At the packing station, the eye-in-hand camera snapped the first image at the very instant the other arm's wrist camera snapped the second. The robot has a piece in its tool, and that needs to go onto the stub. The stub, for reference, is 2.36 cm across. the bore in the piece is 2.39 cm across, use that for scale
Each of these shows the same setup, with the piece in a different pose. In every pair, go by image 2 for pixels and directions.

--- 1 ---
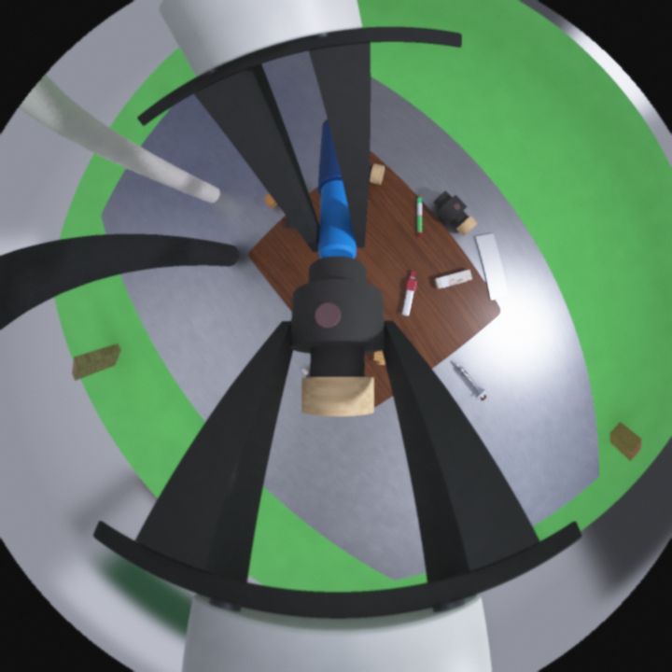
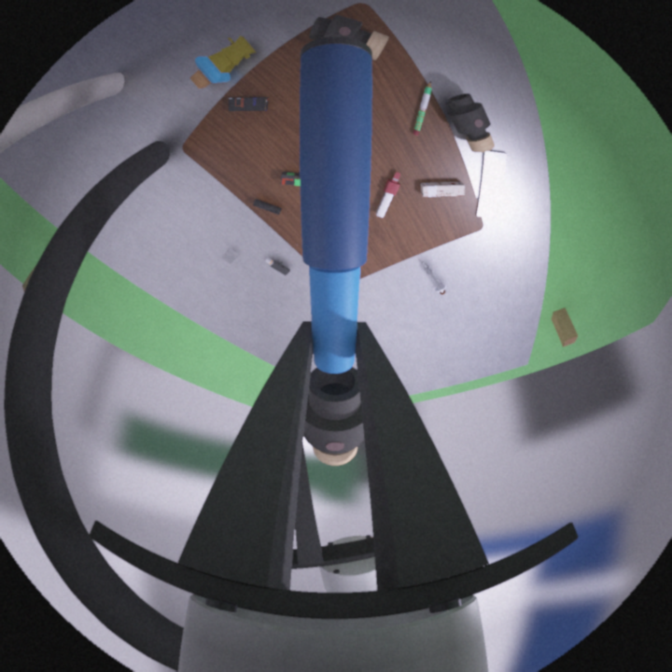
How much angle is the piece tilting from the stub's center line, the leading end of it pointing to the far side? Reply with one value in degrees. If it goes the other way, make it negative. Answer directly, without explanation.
0
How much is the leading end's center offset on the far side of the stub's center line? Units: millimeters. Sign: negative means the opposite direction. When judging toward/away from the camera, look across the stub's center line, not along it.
-4.0
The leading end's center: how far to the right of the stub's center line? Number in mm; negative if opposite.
+0.8

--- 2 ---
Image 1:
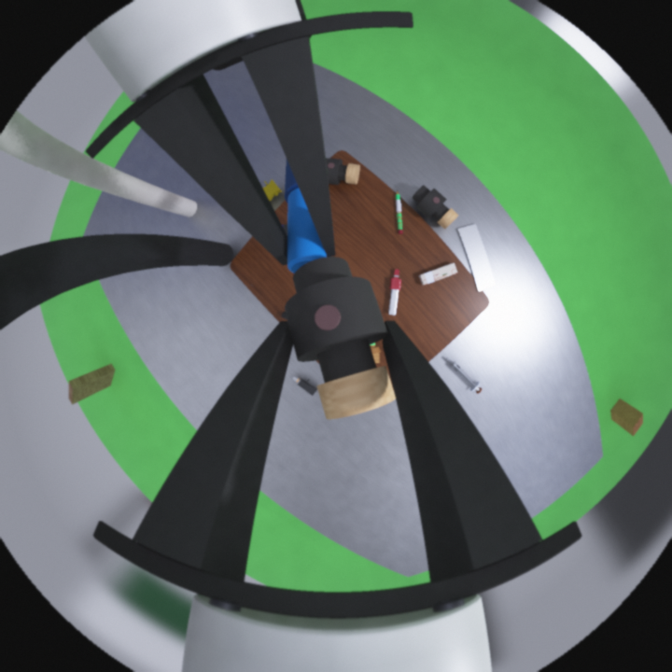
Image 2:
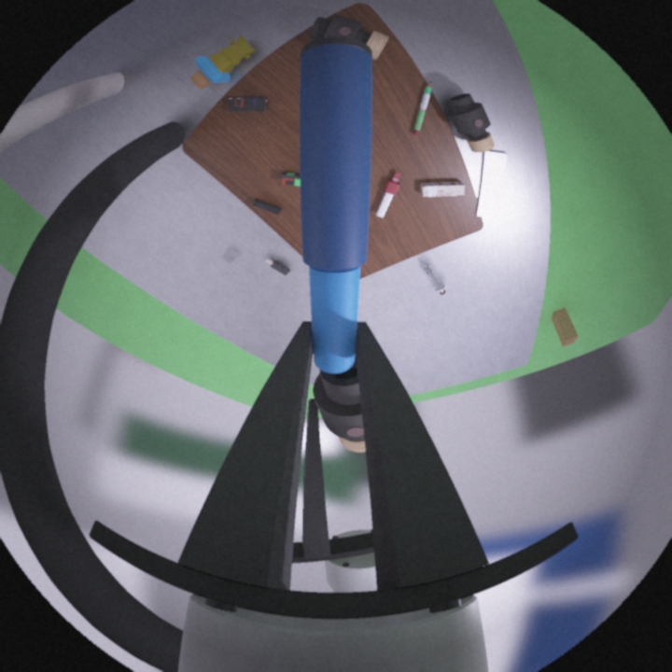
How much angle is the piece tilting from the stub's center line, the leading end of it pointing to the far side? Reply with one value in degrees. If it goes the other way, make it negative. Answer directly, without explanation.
-2
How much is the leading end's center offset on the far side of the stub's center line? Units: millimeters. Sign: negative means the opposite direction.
+1.5
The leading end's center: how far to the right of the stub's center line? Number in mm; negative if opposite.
+7.5

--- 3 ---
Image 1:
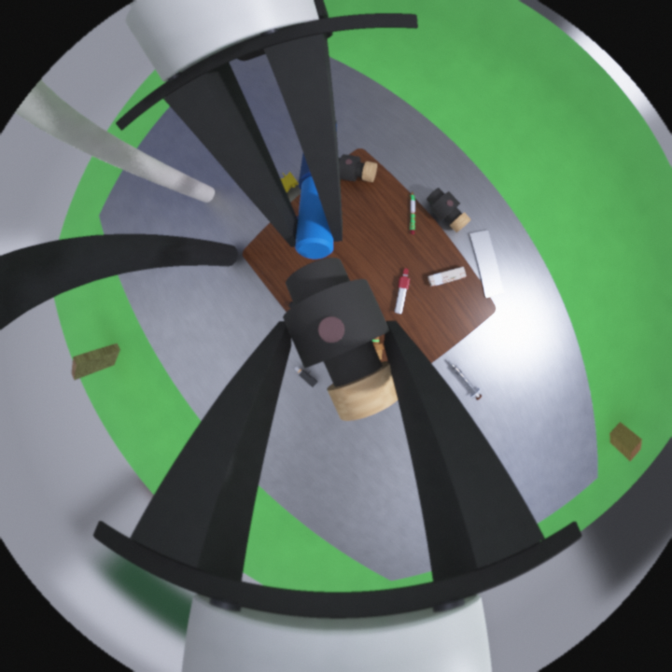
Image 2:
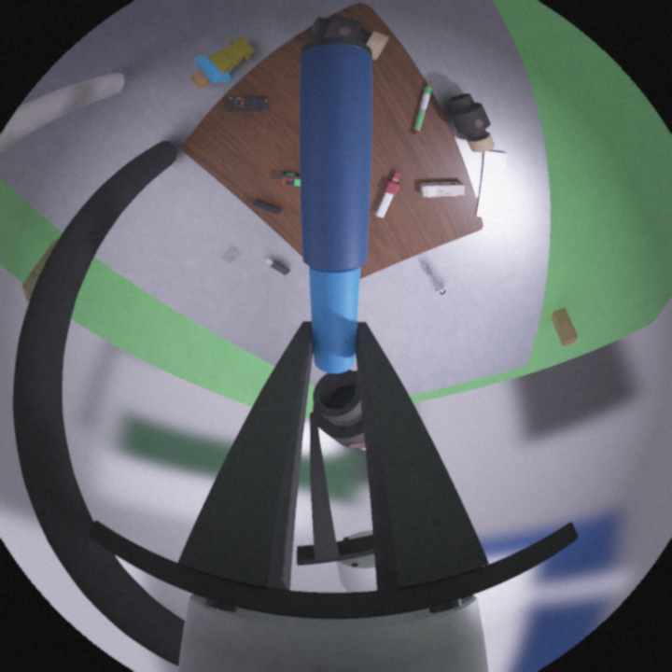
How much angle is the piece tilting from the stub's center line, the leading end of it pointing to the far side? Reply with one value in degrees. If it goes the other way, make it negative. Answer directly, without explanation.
-14
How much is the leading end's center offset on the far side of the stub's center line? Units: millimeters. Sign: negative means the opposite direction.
-6.6
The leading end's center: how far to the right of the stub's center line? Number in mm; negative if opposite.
+2.0

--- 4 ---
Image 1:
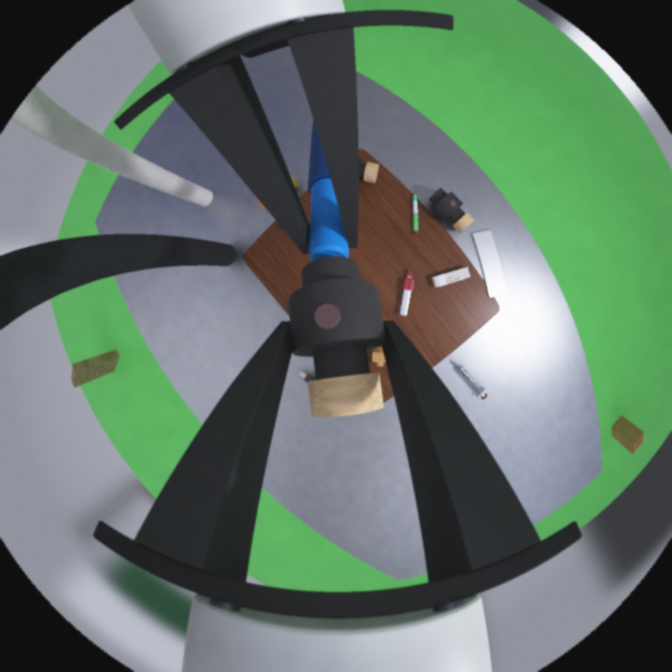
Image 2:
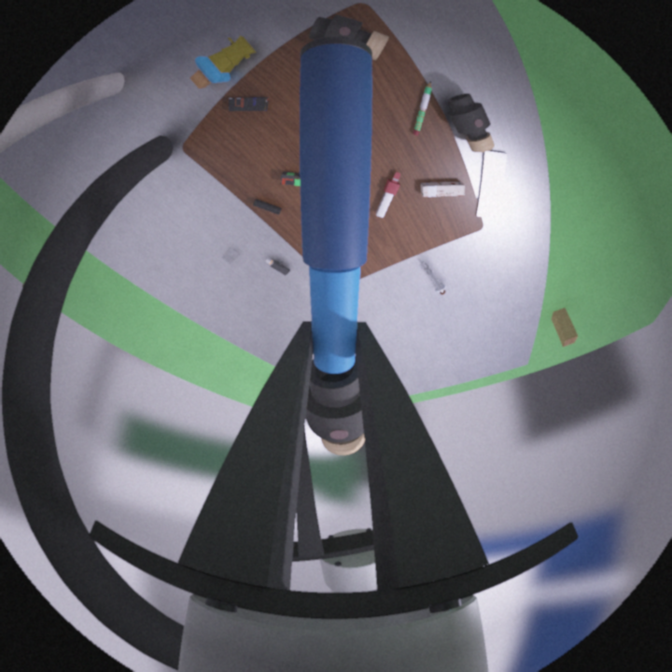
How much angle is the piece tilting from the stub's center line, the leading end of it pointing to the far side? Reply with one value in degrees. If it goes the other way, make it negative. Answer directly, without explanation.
-1
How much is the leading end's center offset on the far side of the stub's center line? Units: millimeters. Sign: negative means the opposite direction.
+2.1
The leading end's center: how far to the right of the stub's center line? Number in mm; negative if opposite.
-0.1
